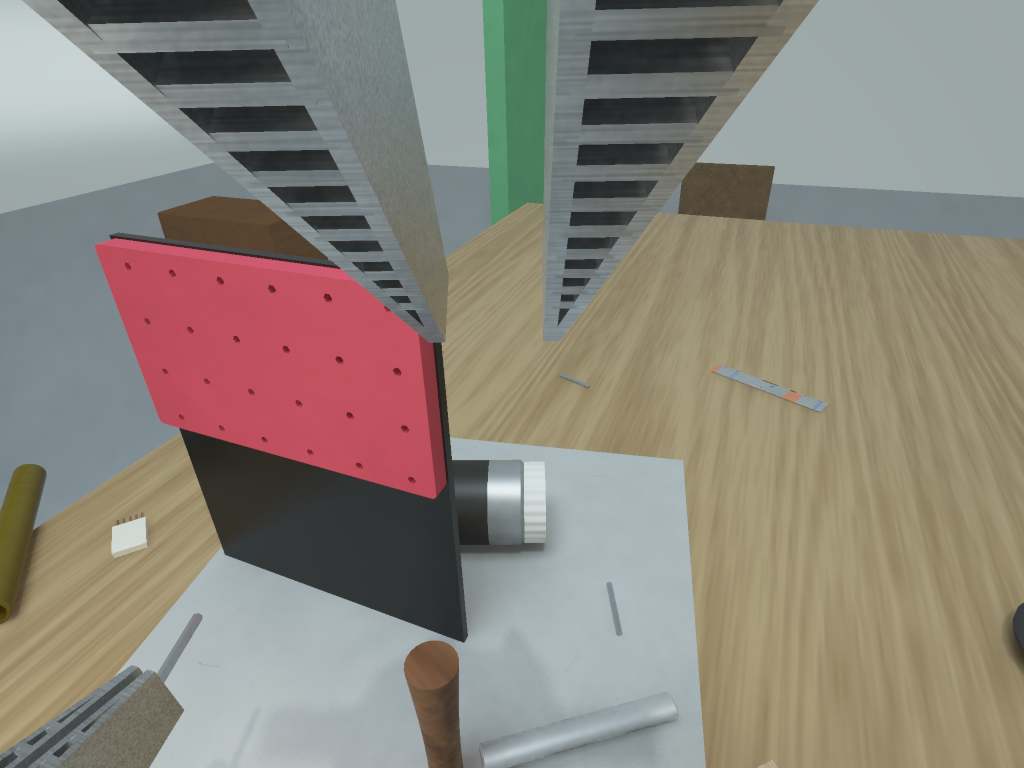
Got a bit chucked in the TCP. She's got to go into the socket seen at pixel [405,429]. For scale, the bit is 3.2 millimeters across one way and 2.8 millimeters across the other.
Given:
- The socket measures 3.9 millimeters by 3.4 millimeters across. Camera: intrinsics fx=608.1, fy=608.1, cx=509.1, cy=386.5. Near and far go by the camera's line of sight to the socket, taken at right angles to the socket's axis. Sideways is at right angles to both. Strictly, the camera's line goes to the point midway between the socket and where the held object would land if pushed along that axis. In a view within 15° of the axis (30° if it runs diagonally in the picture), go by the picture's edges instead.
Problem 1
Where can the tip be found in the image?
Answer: [198, 615]
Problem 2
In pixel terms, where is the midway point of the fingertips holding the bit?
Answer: [158, 687]
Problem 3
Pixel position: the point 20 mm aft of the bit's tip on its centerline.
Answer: [164, 672]
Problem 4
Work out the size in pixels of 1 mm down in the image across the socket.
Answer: 2.6
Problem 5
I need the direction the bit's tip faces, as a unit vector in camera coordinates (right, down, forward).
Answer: [0.07, -0.52, 0.85]
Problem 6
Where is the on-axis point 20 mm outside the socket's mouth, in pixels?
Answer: [375, 458]
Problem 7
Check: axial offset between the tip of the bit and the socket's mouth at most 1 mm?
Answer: No
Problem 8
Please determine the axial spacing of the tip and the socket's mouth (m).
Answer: 0.0819 m
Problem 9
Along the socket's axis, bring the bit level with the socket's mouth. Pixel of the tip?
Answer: [349, 469]
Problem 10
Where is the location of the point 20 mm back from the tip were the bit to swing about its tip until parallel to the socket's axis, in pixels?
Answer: [145, 667]
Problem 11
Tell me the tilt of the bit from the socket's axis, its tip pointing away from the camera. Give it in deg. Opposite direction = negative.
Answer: 13
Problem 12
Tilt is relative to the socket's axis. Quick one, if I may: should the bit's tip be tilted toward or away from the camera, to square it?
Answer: Toward
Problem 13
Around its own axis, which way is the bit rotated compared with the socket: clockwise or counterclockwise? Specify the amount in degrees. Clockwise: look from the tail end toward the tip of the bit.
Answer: Unclear from this view: probably between 20° clockwise and 21° counterclockwise. A closer look or another angle would help.
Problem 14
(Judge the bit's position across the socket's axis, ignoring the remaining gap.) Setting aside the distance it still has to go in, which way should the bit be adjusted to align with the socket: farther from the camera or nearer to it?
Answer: Nearer
